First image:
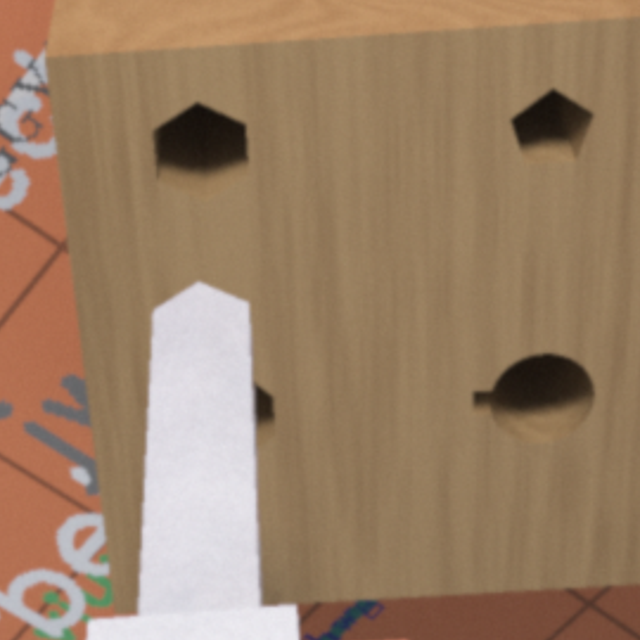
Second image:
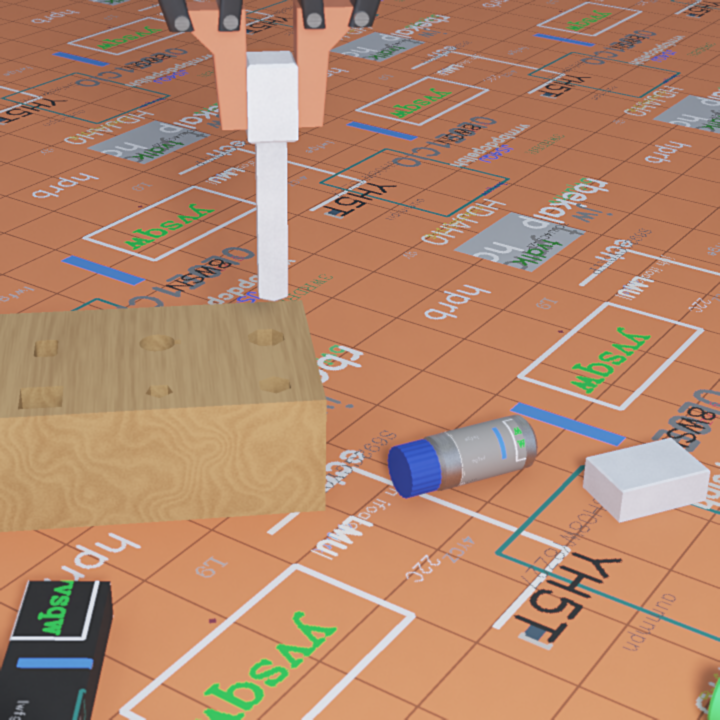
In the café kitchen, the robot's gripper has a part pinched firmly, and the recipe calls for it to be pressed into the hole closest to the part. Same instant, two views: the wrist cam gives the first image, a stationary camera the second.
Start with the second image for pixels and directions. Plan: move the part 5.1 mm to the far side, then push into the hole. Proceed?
Not yet. That move goes the wrong way. Move the part 5.1 mm to the near side. Then slide it straight in.
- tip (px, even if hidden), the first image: (203, 327)
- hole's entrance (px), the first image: (201, 152)
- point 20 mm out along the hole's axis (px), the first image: (200, 228)
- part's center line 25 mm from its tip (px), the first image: (203, 455)
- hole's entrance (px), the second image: (274, 384)
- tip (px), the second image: (272, 295)
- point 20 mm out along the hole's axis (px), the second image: (274, 335)
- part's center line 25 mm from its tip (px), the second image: (271, 229)
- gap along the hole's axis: 33.1 mm
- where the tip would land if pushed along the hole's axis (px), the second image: (273, 377)
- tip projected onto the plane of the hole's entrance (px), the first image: (204, 192)

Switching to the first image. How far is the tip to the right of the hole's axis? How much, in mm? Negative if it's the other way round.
0.4

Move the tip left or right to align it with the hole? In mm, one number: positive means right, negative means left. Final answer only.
-0.4
